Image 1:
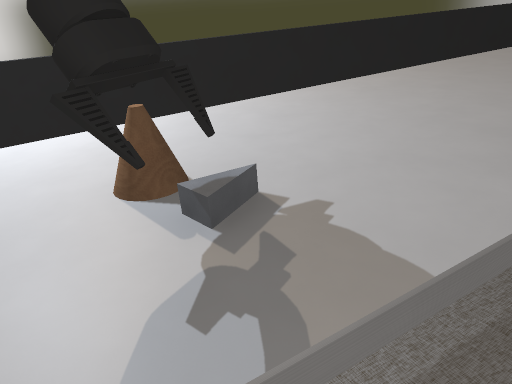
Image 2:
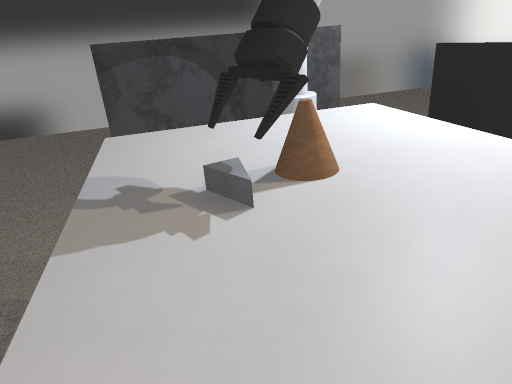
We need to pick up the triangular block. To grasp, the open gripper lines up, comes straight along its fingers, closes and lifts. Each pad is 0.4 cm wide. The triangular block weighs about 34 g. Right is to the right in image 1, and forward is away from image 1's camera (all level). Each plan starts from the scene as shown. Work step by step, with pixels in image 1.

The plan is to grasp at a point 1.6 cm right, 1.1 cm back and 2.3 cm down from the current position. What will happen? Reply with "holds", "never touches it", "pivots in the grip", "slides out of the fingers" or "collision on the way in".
Open fingertips: (170, 200) and (230, 165)
Their height above the table: 3.3 cm
Way in: clear.
Between the pads: nothing. They close 0.5 cm short of it.
Answer: never touches it

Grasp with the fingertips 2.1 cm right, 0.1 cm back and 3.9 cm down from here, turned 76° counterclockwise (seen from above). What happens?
Open fingertips: (188, 182) and (241, 206)
Their height above the table: 1.7 cm
Way in: clear.
The fingers overlap it by 1.5 cm from their tips.
Width at the pads: 3.5 cm
Once gripped, the pads press on it about 20° from head-on.
Weight: about 34 g
Center of mass: (216, 195)
The pads can hold that.
Answer: It's held firmly, and lifts cleanly.

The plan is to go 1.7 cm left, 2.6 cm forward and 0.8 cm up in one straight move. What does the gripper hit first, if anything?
Path of the gripper's tip: (179, 149) to (163, 131)
Height above the table: 5.6 cm to 6.3 cm
Nothing is in the way.
Answer: Nothing

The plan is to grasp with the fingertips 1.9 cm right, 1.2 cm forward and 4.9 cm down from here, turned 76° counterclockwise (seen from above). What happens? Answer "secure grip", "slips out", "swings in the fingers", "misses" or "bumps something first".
Open fingertips: (190, 187) and (241, 211)
Their height above the table: 0.7 cm
Way in: clear.
The fingers overlap it by 2.8 cm from their tips.
Width at the pads: 3.4 cm
Once gripped, the pads press on it about 20° from head-on.
Weight: about 34 g
Center of mass: (216, 195)
The pads can hold that.
Answer: secure grip

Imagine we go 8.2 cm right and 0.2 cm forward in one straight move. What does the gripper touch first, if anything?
Path of the gripper's tip: (179, 149) to (287, 141)
Height above the table: 5.6 cm to 5.6 cm
Nothing is in the way.
Answer: Nothing
